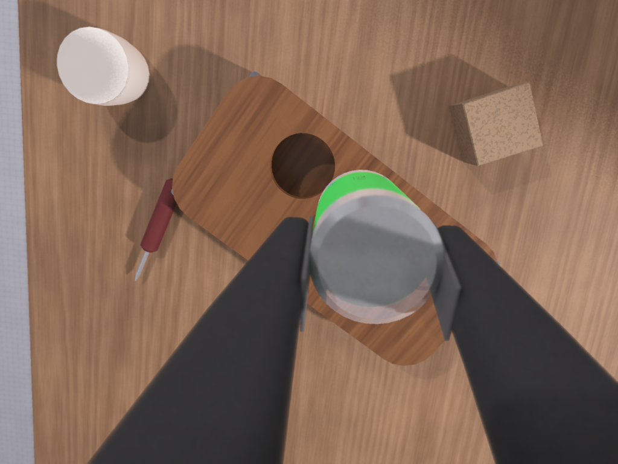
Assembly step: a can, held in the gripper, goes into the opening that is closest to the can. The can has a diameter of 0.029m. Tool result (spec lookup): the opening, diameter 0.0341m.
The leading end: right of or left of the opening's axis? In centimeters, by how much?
2.50 cm right
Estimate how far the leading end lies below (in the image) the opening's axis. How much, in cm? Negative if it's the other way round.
0.76
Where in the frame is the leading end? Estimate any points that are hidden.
[360, 212]
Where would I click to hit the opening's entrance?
[302, 166]
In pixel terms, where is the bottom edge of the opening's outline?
[302, 198]
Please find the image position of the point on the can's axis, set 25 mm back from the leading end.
[365, 228]
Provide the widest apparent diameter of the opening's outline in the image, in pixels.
66
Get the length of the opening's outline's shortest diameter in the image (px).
65
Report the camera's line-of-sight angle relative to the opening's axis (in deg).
6
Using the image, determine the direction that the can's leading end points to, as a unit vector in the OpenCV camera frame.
[0.05, -0.23, 0.97]
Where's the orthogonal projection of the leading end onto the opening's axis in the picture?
[285, 189]
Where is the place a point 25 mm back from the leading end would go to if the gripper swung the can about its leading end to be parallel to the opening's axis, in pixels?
[365, 228]
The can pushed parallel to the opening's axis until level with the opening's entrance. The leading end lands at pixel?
[350, 181]
